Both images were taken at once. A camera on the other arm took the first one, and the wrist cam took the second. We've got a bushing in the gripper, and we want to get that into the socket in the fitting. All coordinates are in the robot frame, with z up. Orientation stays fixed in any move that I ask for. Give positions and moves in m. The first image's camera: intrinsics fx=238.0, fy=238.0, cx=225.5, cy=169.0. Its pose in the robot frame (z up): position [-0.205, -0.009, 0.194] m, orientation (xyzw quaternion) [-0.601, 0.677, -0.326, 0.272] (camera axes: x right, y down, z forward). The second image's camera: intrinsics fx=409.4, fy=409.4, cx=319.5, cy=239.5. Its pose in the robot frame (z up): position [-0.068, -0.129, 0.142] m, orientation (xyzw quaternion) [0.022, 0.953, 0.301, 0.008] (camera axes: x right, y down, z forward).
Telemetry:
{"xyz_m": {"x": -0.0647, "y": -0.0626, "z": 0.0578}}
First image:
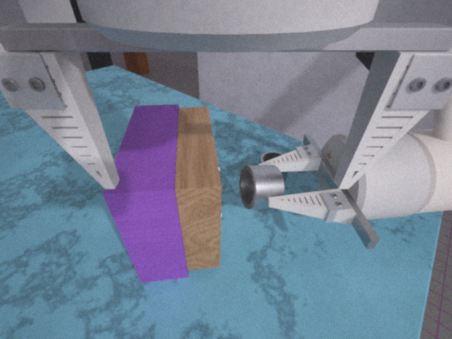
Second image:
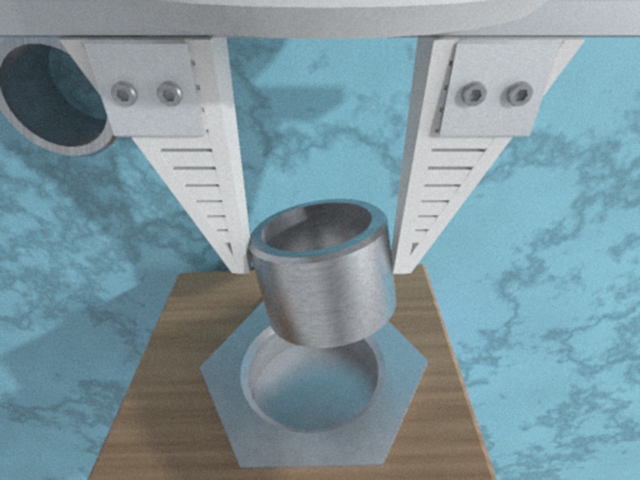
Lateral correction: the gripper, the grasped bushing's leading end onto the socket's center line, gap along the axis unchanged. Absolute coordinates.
{"x": -0.0580, "y": -0.0626, "z": 0.0589}
